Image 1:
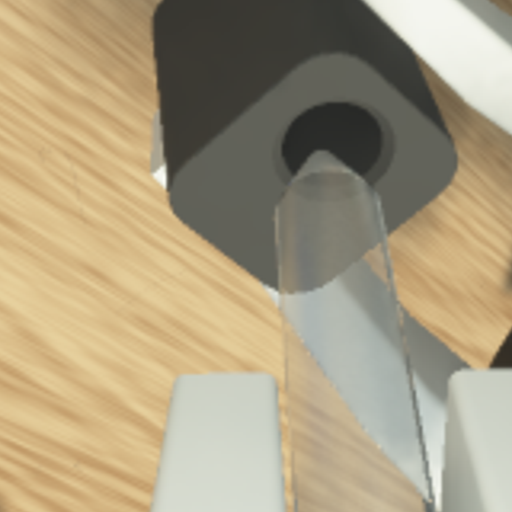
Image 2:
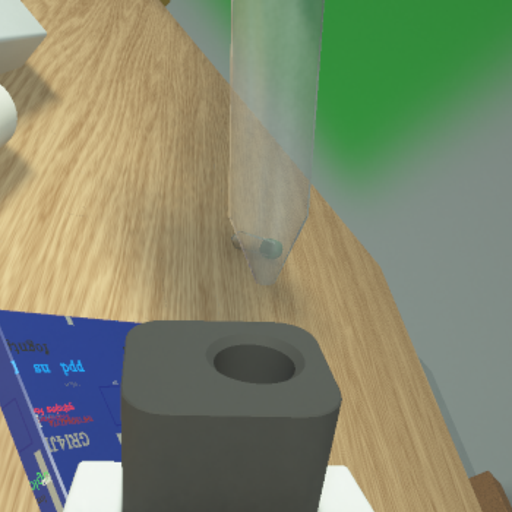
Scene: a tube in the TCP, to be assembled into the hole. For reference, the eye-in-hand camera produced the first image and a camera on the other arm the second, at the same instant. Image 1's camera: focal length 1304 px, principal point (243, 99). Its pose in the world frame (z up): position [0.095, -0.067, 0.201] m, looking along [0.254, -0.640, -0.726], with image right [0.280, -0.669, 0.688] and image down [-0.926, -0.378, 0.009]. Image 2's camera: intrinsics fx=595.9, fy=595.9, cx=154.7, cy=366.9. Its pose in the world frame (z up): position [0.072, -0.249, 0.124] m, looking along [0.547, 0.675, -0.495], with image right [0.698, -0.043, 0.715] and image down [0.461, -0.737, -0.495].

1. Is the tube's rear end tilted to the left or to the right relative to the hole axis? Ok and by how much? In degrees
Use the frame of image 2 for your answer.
4 degrees left
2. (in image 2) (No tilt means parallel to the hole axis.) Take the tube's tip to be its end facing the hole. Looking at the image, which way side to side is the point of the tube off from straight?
Right
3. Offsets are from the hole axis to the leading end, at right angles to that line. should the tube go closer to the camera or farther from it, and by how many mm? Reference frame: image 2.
closer to the camera, 7 mm
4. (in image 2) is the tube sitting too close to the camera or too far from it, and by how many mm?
too far from the camera, 7 mm
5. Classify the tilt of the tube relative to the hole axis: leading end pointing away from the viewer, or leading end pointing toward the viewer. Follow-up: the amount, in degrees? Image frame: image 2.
3 degrees toward
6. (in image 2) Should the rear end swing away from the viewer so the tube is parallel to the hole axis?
no
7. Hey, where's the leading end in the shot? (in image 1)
(321, 160)
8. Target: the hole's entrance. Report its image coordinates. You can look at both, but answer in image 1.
(334, 151)
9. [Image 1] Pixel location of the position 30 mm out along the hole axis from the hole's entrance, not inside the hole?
(379, 304)
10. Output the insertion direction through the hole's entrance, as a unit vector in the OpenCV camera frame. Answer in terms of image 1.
[-0.11, -0.52, 0.85]
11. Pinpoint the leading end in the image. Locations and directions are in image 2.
(265, 282)
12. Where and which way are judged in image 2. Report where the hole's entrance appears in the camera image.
(255, 357)
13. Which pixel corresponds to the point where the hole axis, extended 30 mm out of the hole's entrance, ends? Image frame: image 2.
(278, 165)
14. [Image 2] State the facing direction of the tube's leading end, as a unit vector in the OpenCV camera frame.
[0.05, 0.88, 0.47]
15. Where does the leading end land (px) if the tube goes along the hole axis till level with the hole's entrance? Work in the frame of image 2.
(258, 337)
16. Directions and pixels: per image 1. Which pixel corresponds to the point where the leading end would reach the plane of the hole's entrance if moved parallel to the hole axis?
(308, 114)
